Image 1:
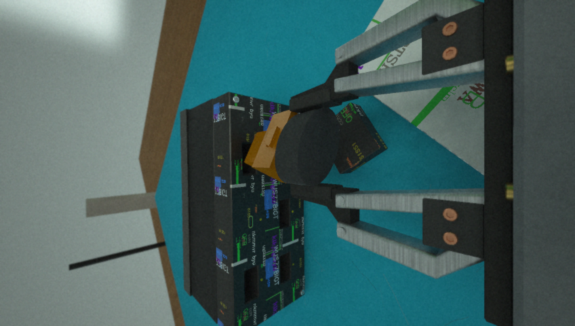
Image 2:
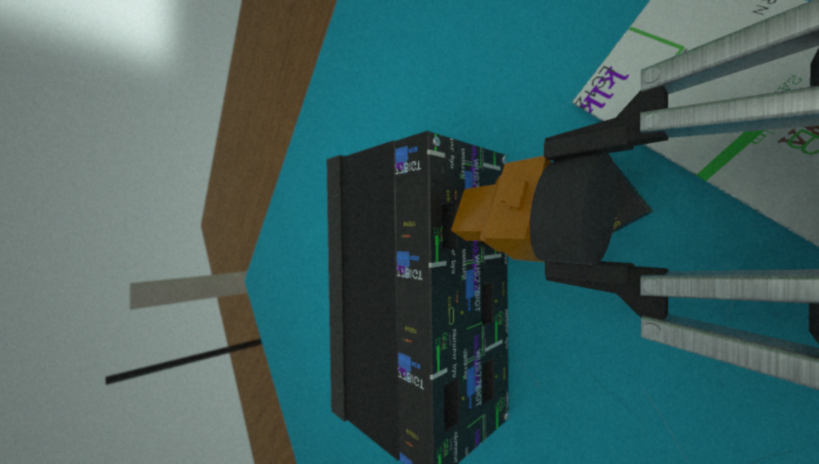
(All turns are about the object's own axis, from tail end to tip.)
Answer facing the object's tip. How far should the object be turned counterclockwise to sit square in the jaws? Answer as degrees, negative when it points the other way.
-26.0
